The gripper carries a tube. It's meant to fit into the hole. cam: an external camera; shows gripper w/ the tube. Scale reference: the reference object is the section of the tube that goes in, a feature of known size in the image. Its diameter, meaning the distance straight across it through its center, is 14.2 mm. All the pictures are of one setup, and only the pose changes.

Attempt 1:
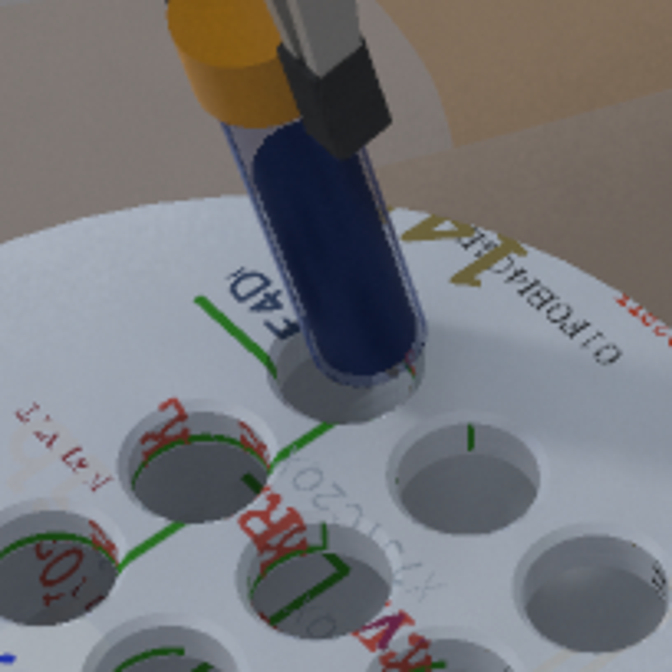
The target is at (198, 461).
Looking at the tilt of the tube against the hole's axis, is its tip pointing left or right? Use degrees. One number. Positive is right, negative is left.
9.7

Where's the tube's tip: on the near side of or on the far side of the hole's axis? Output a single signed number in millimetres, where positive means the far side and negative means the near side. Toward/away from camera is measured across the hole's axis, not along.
12.7

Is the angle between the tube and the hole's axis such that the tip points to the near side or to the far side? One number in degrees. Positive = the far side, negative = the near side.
5.8

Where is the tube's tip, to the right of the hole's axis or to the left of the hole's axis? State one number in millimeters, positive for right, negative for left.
21.4

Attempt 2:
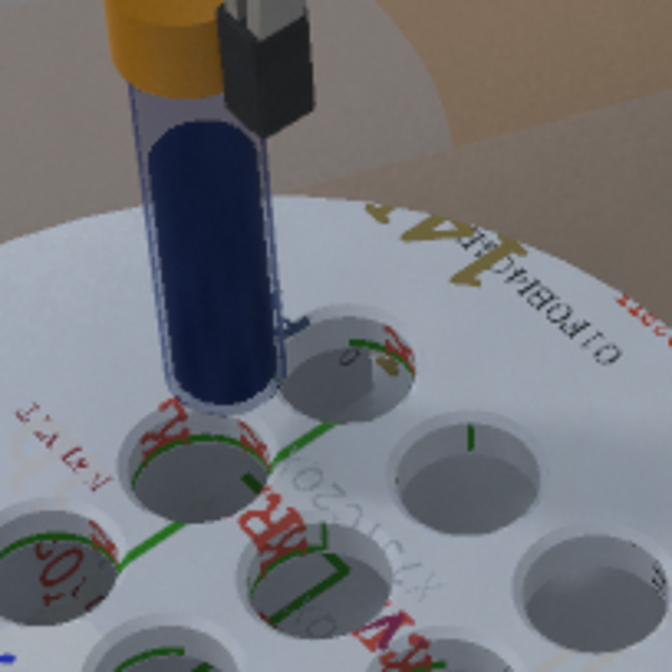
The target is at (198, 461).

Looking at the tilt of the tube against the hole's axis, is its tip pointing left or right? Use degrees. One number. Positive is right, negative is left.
-0.1

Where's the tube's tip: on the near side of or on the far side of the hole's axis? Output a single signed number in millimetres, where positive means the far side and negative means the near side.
3.1

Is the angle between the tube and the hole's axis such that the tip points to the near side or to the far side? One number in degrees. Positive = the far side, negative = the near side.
0.0

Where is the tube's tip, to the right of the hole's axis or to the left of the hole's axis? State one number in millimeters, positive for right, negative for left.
4.4

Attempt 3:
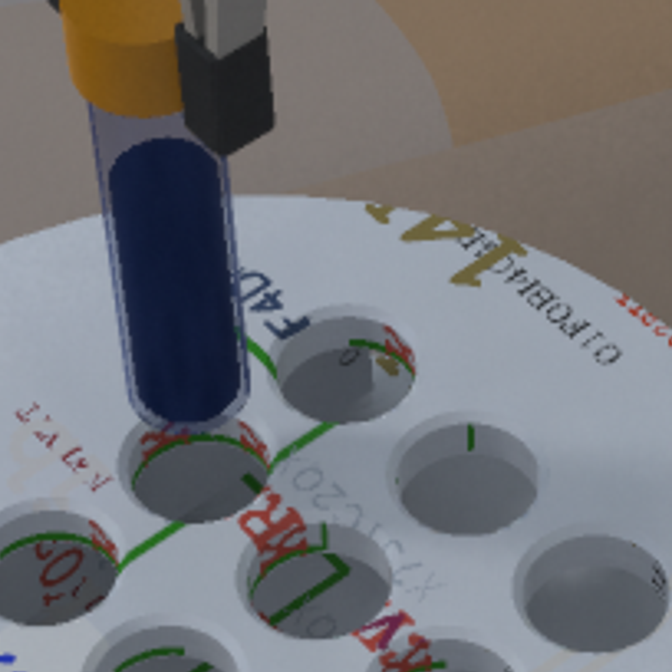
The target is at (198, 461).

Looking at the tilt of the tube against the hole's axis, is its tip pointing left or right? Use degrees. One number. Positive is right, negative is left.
0.0

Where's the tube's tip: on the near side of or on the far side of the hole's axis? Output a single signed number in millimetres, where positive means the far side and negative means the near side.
0.0

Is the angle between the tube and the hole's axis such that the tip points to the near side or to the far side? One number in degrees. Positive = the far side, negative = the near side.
0.0

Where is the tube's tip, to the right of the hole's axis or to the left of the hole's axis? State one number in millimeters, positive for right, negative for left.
0.0

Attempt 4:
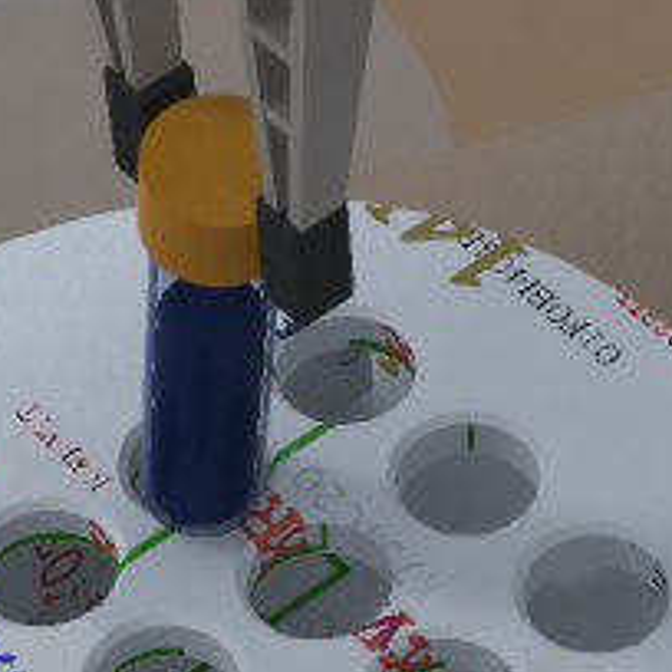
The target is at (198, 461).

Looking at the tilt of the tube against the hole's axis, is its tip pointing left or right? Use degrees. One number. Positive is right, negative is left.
-5.4

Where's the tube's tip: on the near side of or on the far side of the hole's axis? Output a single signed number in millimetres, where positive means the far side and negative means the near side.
-5.2

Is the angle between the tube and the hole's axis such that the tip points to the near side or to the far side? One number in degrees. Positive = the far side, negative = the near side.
7.9

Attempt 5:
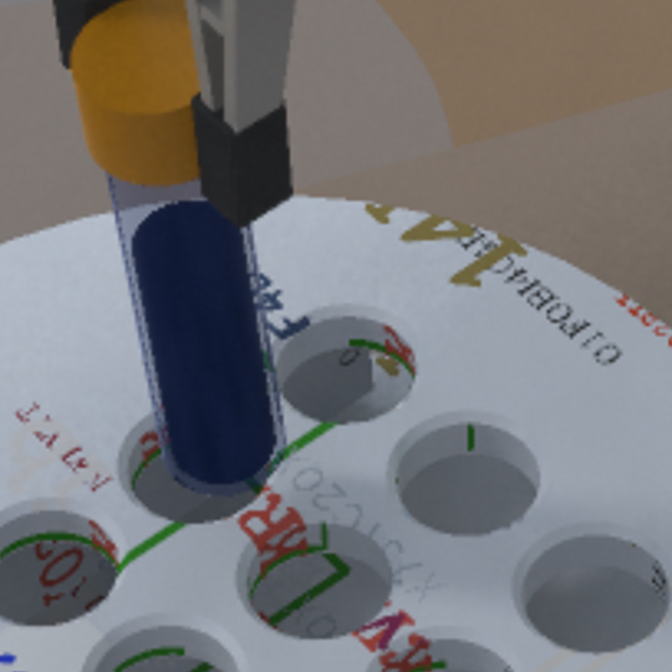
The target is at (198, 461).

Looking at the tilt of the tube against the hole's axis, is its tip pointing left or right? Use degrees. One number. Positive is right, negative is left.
2.4

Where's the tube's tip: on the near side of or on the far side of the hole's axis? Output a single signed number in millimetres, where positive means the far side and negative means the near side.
-7.9

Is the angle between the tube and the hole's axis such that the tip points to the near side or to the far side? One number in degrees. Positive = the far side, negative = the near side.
0.2

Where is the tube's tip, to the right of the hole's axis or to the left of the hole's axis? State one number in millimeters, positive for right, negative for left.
3.2
